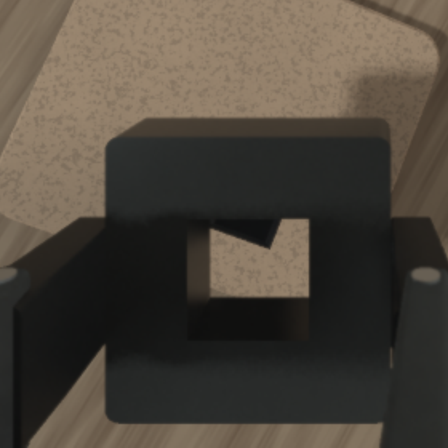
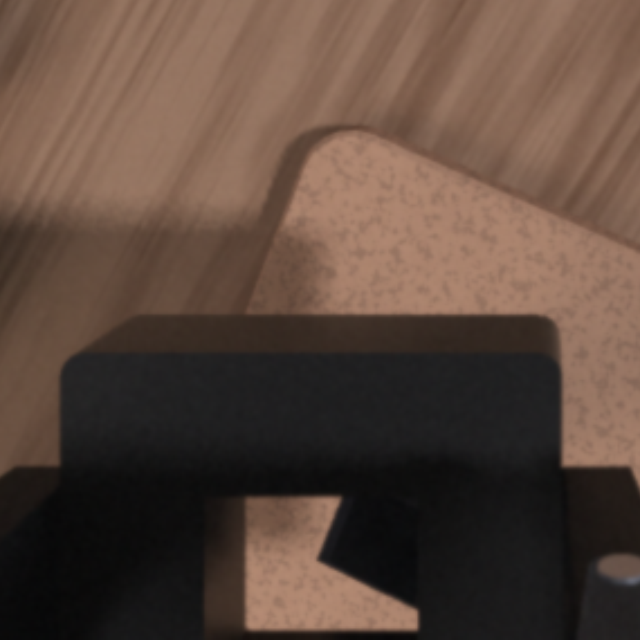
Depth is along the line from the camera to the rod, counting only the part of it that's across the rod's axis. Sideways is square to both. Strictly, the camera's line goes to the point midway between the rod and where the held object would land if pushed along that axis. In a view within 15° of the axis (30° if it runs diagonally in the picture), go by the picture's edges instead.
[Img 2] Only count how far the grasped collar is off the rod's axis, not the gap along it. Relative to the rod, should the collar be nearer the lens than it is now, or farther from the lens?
Farther
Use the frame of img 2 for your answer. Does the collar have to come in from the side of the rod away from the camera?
No
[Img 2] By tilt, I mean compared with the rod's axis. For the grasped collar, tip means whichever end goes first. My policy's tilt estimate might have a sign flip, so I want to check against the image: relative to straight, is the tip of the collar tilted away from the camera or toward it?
The tip is tilted away from the camera.
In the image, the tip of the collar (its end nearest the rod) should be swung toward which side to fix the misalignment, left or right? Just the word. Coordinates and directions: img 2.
right
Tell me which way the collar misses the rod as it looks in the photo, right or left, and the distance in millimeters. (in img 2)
Left, 6 millimeters
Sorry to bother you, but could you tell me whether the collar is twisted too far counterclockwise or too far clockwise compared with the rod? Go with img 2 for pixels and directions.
Counterclockwise
